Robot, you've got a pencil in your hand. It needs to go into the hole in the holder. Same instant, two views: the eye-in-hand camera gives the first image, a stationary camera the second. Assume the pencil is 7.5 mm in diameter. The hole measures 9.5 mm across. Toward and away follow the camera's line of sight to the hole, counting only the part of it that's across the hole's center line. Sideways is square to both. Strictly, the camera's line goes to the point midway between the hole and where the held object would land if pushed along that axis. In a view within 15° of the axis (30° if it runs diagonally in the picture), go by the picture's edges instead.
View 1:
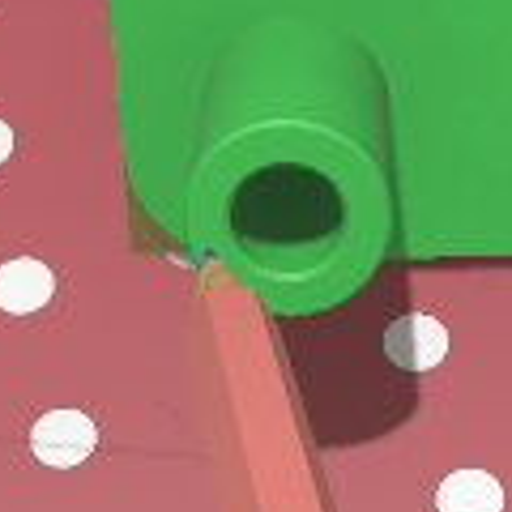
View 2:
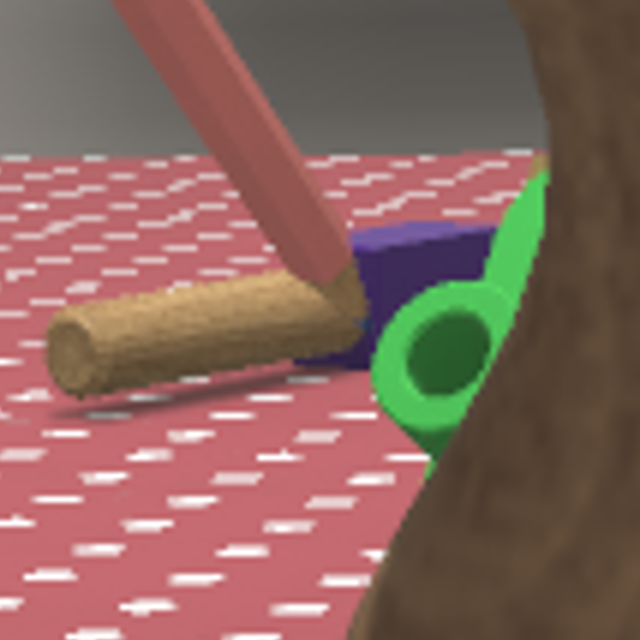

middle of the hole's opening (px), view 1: (287, 222)
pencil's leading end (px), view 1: (208, 252)
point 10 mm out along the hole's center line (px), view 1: (283, 271)
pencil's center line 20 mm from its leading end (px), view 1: (234, 349)
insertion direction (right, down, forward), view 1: [0.02, -0.54, 0.84]
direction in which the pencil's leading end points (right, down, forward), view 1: [-0.14, -0.50, 0.85]
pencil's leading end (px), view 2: (370, 330)
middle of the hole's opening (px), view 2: (445, 354)
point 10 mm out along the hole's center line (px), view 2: (401, 309)
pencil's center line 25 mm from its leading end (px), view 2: (291, 209)
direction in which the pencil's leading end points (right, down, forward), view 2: [0.34, 0.52, 0.78]
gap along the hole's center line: 0.5 cm
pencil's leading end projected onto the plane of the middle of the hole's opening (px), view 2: (393, 354)
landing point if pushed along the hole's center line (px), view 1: (212, 227)
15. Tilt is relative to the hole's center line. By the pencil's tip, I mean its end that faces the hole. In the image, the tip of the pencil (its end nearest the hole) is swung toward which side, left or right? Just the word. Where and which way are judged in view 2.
left
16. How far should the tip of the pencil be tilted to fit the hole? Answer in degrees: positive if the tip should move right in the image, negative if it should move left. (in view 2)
+7°
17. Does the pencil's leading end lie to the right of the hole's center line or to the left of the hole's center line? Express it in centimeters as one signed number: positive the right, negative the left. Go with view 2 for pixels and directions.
-0.4
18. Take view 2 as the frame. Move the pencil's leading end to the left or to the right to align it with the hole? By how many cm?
right, 0.4 cm
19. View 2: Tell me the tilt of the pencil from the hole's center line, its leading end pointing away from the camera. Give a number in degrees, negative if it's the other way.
+6
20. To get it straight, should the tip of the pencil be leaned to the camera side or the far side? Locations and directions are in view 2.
Lean it 6° to the camera side.
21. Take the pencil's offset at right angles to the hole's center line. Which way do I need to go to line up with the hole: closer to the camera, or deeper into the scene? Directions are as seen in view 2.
Closer to the camera.
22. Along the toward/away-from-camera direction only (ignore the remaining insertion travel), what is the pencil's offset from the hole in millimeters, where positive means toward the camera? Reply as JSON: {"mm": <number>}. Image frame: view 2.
{"mm": -5}
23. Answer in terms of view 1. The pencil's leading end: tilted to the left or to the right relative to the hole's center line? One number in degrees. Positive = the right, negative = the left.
-9
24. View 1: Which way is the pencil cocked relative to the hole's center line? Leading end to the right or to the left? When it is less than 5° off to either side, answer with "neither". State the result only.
left
